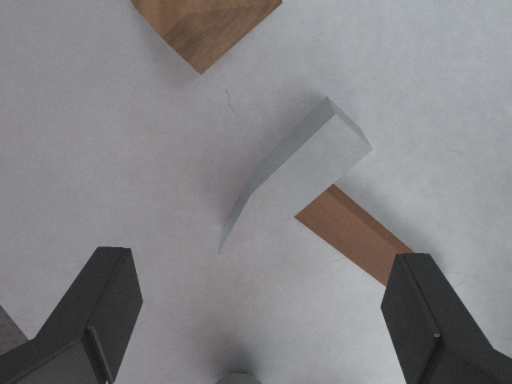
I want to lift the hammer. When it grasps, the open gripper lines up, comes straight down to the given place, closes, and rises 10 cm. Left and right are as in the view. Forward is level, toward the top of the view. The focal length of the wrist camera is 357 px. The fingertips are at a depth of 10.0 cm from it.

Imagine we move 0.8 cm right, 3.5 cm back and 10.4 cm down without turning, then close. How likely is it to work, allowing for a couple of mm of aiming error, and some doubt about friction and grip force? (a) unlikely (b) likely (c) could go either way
a

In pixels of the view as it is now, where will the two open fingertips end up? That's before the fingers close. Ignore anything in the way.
(216, 188) and (336, 190)
